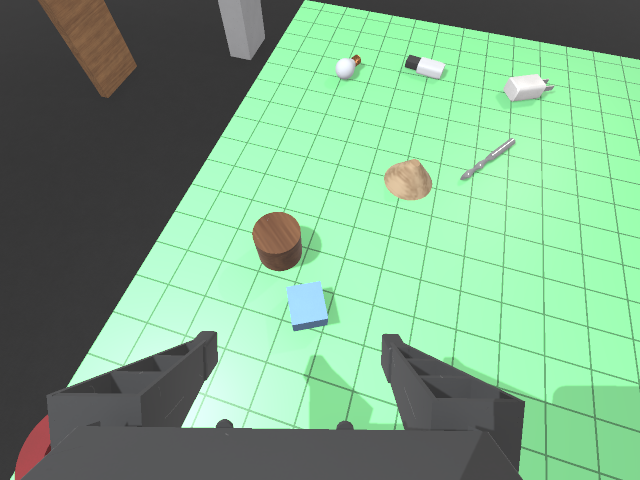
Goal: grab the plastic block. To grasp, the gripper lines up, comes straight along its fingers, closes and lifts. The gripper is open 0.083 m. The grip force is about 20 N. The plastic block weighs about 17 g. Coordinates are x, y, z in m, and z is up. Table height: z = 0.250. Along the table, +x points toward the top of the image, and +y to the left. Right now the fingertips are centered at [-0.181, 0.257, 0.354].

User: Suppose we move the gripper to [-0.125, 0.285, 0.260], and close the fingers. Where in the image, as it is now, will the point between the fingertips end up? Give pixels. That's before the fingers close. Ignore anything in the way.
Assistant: [273, 300]

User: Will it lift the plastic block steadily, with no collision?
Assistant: No
